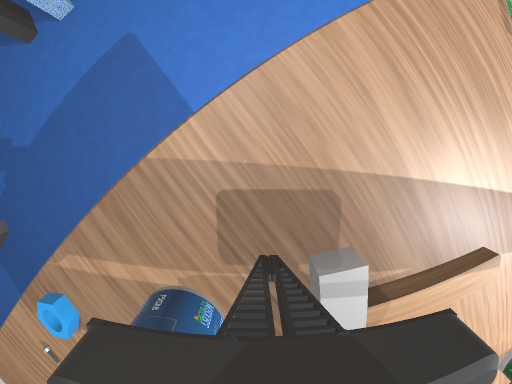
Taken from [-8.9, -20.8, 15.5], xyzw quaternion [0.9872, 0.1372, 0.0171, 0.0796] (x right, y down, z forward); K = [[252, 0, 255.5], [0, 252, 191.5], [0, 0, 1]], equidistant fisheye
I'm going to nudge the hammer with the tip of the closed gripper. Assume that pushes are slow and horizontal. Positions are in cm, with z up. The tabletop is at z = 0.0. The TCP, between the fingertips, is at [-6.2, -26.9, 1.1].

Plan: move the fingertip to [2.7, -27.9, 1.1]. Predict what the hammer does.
It slides, and turns clockwise by about 55° (seen from above).
